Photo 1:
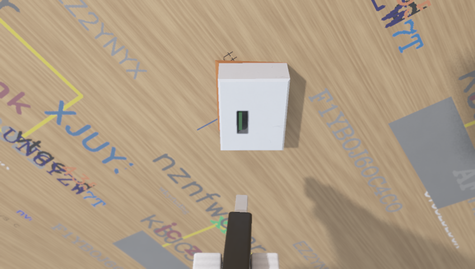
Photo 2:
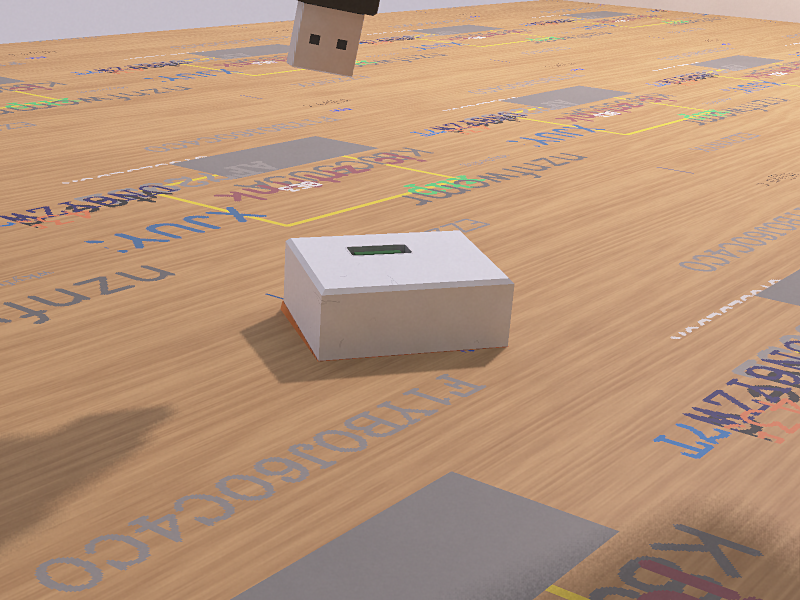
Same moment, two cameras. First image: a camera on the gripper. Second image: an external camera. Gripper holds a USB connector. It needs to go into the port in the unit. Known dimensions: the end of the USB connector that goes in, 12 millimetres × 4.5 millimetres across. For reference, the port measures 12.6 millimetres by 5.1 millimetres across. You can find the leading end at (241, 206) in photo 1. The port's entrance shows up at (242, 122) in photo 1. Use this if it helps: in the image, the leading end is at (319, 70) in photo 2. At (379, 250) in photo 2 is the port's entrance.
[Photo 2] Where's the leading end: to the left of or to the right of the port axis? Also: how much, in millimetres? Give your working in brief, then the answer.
Leading end at (319, 70), port at (379, 250)
Gap along the axis ≈ 36.5 mm
Pushed straight in, it lands at (311, 252)
Its miss has a component of 67.3 px to the left
Scale that way ≈ 4.99 px/mm
Offset = 67.3 / 4.99 = 13.5 mm
Final answer: 13.5 mm left
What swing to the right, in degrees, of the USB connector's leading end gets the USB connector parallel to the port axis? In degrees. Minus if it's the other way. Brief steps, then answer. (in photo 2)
Leading end at (319, 70)
10 mm back along its center line: (329, 17)
If it were straight, that would be at (321, 16)
The difference has a component of 8.1 px to the right
At about 5.41 px/mm, that's 8.1 / 5.41 = 1.5 mm
Its rear end leans asin(1.5 / 10) = 9° that way, so its leading end points to the left
Final answer: 9
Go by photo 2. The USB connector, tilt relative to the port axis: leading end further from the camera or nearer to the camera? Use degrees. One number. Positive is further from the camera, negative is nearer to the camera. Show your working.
Leading end at (319, 70)
10 mm back along its center line: (329, 17)
If it were straight, that would be at (321, 16)
The difference has a component of 1.1 px further from the camera
At about 0.96 px/mm, that's 1.1 / 0.96 = 1.1 mm
Its rear end leans asin(1.1 / 10) = 6° that way, so its leading end points nearer to the camera
Final answer: -6
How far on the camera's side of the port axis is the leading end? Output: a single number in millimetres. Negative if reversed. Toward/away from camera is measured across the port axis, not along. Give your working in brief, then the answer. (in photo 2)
Photo 2: leading end at (319, 70), port at (379, 250)
Photo 1: leading end at (241, 206), port at (242, 122)
Let g be the gap along the axis, d the offset away from photo 2's camera, and s the offset to the right in photo 2
s ≈ -13.5 mm
In photo 2 it looks 32.9 mm out along the axis: 0.94 g + 0.35 d + 0.01 s = 32.9
In photo 1 it looks -0.9 mm across the axis (right is positive): -0.95 d + 0.3 s = -0.9
Solving: g = 36.4 mm, d = -3.3 mm
Final answer: 3.3
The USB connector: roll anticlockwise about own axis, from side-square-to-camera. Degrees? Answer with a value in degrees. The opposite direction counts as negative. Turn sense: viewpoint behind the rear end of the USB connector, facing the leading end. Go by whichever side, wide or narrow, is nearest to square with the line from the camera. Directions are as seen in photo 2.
16
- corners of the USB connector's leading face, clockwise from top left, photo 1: (236, 194), (248, 194), (247, 219), (236, 218)
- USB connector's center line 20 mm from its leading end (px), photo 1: (238, 243)
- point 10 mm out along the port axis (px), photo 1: (242, 136)
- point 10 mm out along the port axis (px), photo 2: (382, 203)
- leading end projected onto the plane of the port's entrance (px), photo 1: (241, 146)
